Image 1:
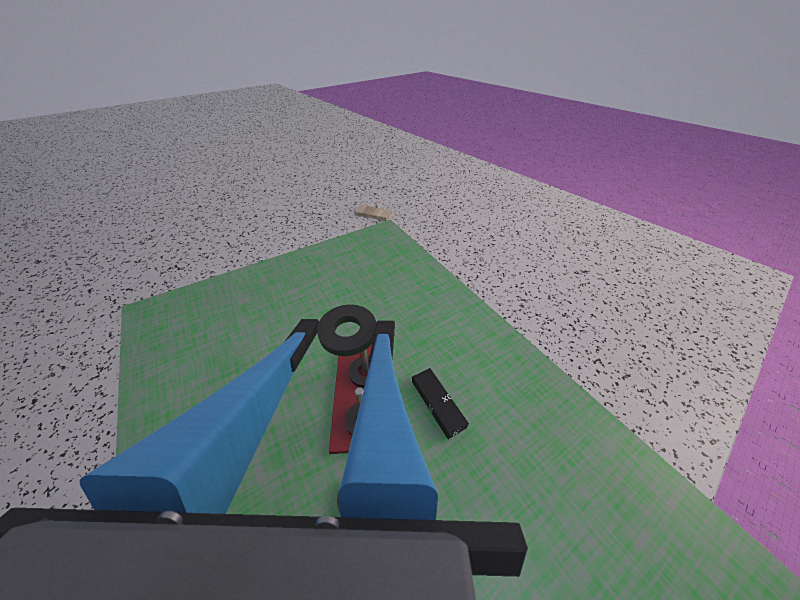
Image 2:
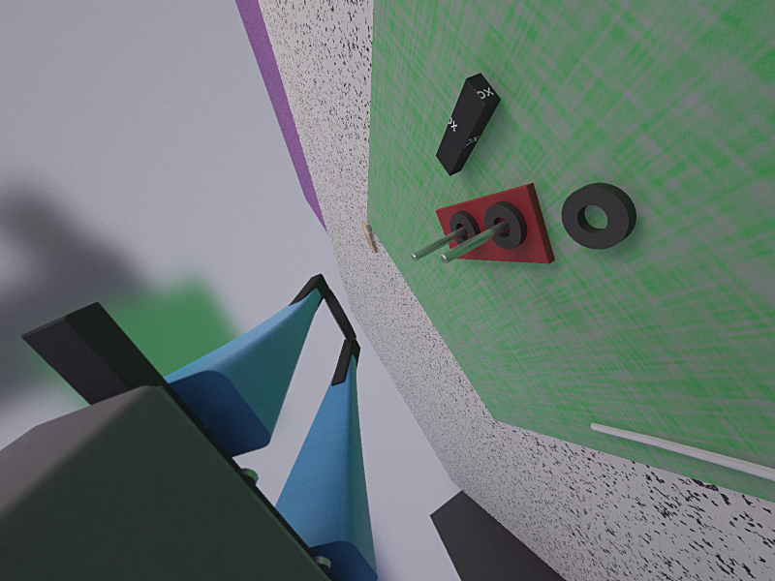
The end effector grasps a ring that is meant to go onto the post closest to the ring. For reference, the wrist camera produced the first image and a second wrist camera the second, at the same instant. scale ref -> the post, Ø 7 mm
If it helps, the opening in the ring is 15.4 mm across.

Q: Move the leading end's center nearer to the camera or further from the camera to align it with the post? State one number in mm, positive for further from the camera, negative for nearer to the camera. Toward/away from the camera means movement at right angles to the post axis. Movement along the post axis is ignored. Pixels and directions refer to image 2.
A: 0.6
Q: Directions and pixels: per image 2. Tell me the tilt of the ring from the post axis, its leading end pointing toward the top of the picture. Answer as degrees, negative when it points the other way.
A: 0.0
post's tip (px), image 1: (359, 391)
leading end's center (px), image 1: (348, 332)
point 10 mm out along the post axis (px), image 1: (357, 384)
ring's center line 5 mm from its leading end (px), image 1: (347, 326)
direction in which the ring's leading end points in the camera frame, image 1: [0.00, 0.70, 0.72]
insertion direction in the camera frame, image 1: [0.00, 0.70, 0.72]
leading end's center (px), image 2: (343, 313)
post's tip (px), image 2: (443, 259)
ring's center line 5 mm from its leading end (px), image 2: (335, 317)
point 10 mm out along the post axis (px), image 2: (430, 266)
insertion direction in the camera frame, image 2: [0.85, -0.47, 0.23]
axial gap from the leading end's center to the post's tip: 73.5 mm
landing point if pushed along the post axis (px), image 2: (442, 258)
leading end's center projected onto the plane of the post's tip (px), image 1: (359, 391)
